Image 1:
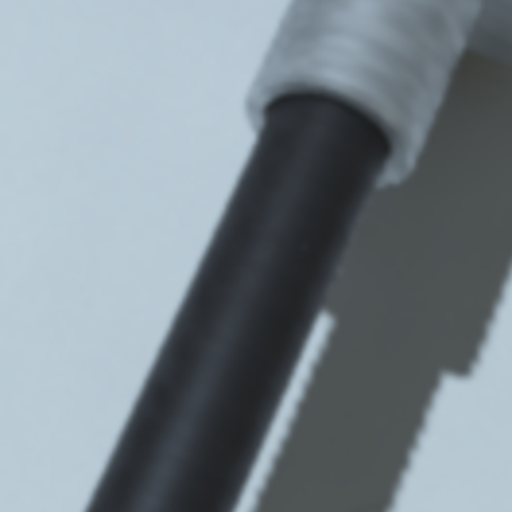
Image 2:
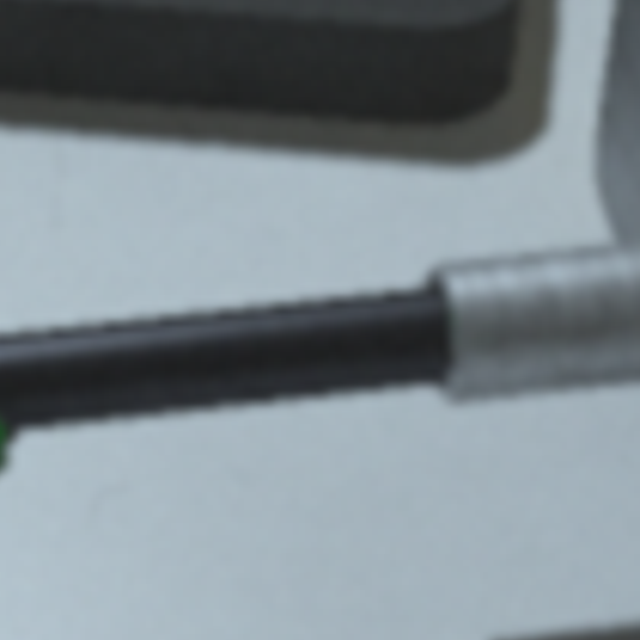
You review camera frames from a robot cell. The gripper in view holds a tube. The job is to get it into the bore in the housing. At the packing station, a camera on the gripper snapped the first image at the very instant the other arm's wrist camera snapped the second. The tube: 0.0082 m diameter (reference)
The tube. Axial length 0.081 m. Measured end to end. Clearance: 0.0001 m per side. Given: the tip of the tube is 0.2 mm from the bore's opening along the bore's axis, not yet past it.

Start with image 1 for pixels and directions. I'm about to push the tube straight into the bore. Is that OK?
Yes. It's lined up and straight, so slide it straight in.
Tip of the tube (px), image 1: x=326, y=138
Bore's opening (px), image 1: x=327, y=136
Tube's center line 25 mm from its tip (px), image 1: x=180, y=465
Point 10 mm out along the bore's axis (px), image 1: x=272, y=262
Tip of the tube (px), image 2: x=436, y=335
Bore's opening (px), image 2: x=438, y=335
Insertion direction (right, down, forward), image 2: [0.99, -0.11, 0.05]
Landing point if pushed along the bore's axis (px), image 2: x=438, y=335
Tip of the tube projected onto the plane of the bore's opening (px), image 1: x=327, y=136
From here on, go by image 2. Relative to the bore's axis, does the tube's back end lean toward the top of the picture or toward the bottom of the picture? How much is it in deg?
0°
